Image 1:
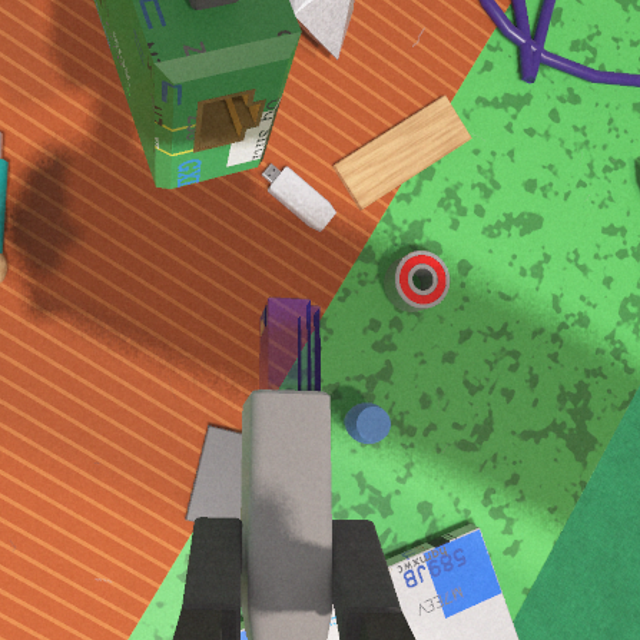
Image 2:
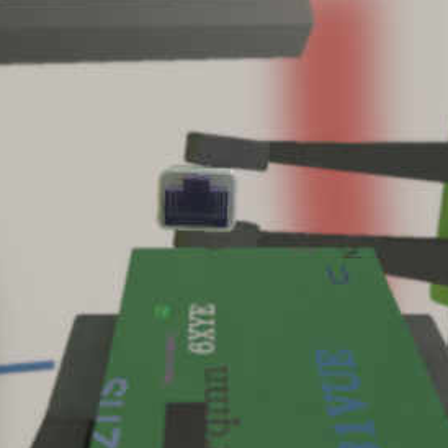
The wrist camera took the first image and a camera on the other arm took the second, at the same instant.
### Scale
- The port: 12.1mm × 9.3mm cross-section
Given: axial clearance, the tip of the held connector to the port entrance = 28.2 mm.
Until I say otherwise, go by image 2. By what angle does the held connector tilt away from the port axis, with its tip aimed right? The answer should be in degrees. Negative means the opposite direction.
1

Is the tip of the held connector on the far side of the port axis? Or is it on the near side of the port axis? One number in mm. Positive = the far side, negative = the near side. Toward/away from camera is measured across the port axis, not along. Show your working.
Image 2: tip at (195, 208), port at (268, 304)
Image 1: tip at (283, 308), port at (222, 122)
Let g be the gap along the axis, d the offset away from image 2's camera, and s the offset to the right in image 2
s ≈ -11.1 mm
In image 2 it looks 18.7 mm out along the axis: 0.54 g - 0.84 d - 0.08 s = 18.7
In image 1 it looks 30.3 mm out along the axis: 0.87 g - 0.16 d - 0.46 s = 30.3
Solving: g = 28.4 mm, d = -2.9 mm
Answer: -2.9

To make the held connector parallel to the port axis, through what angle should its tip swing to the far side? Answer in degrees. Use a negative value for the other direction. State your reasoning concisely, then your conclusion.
Tip at (195, 208)
50 mm back along its center line: (198, 189)
If it were straight, that would be at (199, 122)
The difference has a component of 62.1 px to the far side
At about 3.73 px/mm, that's 62.1 / 3.73 = 16.6 mm
Its rear end leans asin(16.6 / 50) = 19° that way, so its tip points to the near side
Answer: 19
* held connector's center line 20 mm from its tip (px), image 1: (283, 429)
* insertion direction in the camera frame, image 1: [-0.32, -0.94, 0.16]
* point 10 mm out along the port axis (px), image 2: (263, 270)
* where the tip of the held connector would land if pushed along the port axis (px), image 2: (192, 290)
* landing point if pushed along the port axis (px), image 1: (230, 156)

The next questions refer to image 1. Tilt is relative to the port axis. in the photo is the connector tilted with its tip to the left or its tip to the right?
right

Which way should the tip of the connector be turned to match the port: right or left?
Left
